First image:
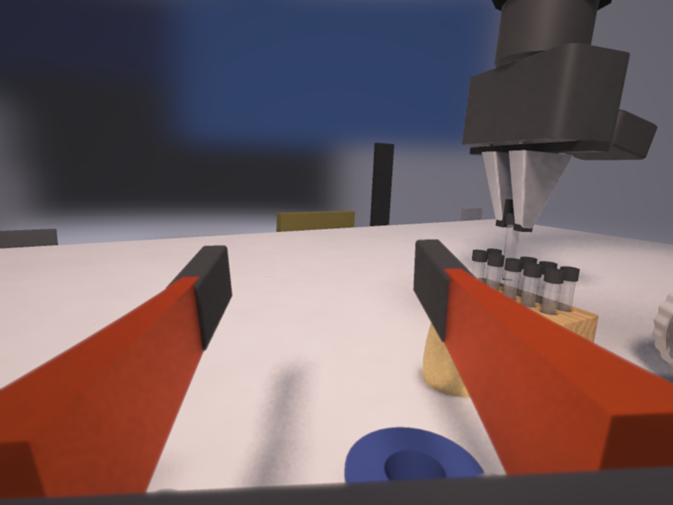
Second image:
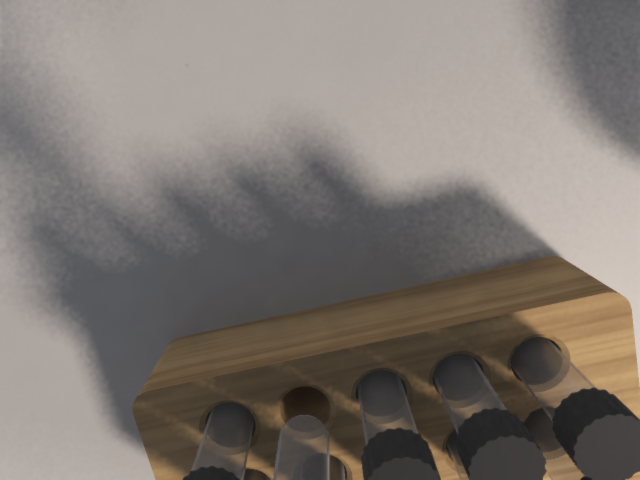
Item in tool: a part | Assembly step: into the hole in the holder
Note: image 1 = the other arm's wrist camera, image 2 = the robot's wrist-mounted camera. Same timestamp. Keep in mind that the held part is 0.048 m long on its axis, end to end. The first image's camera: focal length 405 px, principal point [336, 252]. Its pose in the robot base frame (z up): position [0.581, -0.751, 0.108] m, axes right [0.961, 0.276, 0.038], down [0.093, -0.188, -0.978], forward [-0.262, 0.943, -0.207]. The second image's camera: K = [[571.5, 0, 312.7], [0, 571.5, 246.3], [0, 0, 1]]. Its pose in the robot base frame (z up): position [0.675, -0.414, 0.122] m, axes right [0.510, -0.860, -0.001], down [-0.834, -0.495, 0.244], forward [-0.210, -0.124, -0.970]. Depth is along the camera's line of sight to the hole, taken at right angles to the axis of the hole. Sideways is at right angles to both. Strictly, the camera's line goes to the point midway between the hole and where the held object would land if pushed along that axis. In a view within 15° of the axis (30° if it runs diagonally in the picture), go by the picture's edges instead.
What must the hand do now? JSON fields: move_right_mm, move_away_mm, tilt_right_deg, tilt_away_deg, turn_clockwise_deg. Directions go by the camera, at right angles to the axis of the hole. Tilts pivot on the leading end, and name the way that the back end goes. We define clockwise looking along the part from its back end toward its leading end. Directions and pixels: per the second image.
{"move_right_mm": 0.0, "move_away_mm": 0.0, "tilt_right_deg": 1, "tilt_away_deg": 0, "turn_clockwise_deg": 0}
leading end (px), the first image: [507, 279]
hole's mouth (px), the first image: [506, 289]
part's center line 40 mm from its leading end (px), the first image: [513, 225]
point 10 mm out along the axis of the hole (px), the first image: [507, 276]
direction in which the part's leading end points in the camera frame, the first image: [-0.03, 0.98, 0.18]
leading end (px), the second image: [304, 434]
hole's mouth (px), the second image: [305, 412]
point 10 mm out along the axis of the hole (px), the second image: [304, 442]
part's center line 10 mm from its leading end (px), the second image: [302, 470]
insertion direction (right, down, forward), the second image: [0.00, -0.24, 0.97]
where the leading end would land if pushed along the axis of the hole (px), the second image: [305, 412]
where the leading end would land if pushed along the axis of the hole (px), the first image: [506, 289]
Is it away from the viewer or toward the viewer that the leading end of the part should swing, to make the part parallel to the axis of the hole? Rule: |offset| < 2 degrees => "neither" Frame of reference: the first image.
neither
